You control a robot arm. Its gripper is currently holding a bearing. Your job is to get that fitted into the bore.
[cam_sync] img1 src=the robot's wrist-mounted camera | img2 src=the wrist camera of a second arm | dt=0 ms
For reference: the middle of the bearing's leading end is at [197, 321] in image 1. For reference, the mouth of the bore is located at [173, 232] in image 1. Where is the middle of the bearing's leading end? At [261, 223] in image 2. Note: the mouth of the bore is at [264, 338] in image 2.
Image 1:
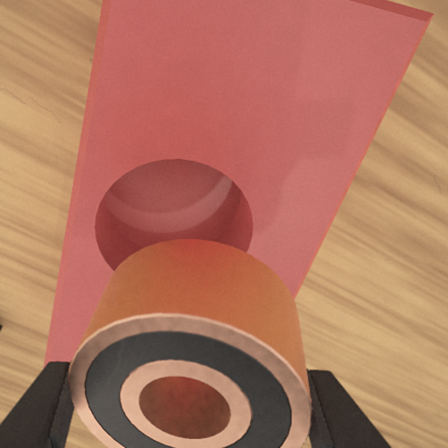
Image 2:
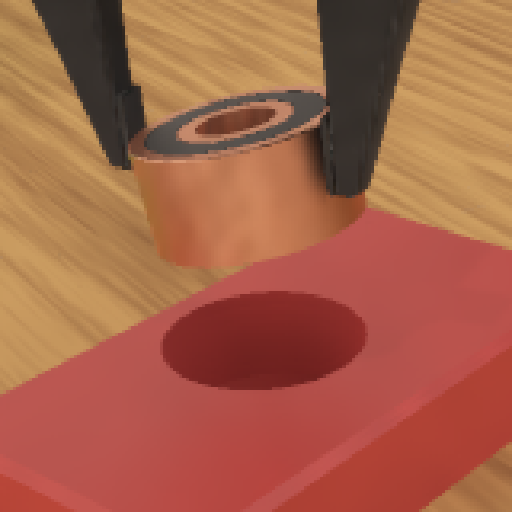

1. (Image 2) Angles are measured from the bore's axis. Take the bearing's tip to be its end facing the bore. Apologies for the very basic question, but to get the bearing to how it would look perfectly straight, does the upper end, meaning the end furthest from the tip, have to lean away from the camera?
No

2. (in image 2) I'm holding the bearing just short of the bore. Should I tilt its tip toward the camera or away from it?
Away from the camera.

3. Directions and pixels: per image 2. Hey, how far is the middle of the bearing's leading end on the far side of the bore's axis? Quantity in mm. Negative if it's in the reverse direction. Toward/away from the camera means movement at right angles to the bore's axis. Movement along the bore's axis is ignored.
-5.9

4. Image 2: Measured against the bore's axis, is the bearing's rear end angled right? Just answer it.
no
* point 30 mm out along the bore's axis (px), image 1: [176, 314]
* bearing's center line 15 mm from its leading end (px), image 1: [187, 383]
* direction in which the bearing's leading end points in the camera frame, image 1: [0.18, -0.44, 0.88]
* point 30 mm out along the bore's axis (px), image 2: [251, 199]
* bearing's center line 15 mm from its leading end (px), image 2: [242, 147]
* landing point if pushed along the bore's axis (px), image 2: [273, 351]
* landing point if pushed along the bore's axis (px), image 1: [190, 246]

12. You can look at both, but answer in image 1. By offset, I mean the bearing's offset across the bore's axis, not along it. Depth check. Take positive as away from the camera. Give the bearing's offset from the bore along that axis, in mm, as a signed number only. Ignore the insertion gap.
+4.6
